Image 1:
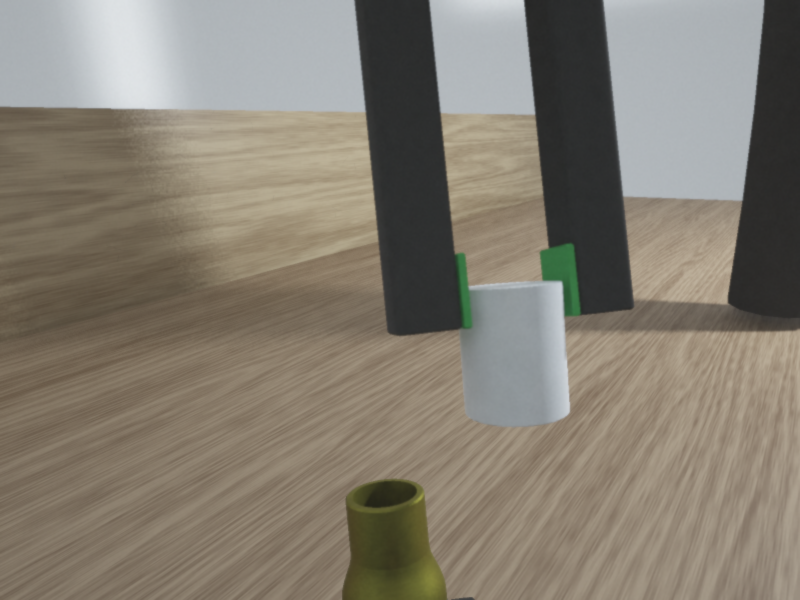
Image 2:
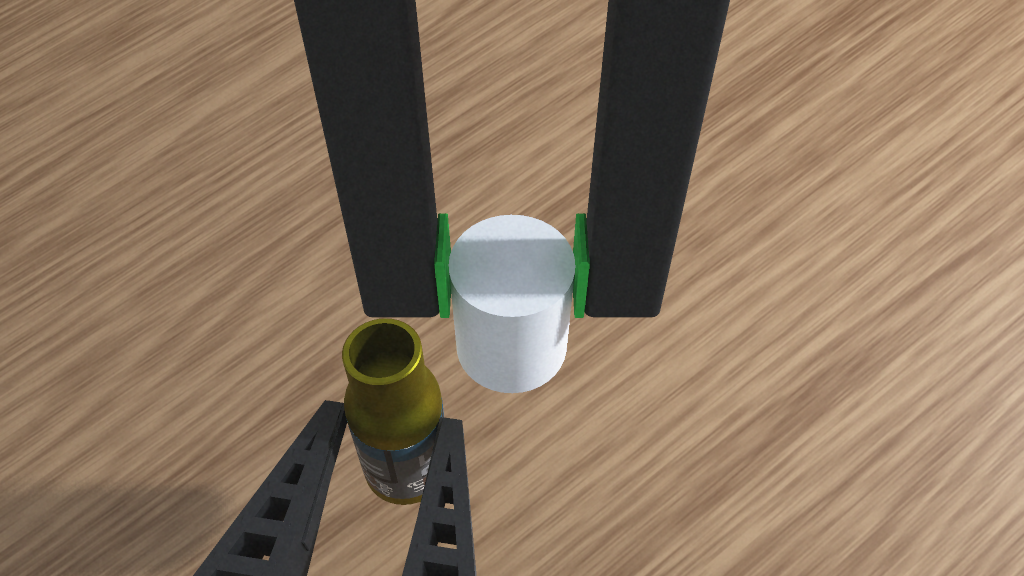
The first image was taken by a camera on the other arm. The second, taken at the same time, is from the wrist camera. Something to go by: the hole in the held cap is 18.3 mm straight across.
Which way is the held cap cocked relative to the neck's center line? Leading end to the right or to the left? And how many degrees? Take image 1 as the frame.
1° left

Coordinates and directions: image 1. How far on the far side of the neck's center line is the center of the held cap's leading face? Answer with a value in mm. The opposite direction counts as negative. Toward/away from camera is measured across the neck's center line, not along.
-1

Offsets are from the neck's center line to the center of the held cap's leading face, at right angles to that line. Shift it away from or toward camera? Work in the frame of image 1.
Away

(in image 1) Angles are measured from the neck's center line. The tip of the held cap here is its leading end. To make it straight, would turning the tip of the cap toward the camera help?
Yes

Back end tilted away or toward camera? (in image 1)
toward

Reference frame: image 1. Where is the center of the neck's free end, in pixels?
(384, 493)

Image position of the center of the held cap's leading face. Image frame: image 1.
(516, 411)

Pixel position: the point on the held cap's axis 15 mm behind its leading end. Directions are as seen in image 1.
(511, 339)

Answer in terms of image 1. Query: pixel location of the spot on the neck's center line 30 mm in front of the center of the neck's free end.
(371, 354)

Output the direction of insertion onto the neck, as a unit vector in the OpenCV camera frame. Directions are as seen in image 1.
[0.09, 1.00, 0.02]

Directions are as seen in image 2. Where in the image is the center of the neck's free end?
(381, 349)

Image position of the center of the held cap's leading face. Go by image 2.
(511, 344)

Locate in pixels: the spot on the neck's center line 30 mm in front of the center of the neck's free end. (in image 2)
(362, 260)

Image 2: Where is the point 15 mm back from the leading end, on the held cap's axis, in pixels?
(511, 301)

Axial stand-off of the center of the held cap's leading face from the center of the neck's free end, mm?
16 mm

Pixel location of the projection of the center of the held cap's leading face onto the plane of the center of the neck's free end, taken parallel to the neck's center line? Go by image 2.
(511, 387)

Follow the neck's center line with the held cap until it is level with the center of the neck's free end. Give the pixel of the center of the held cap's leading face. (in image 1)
(523, 486)
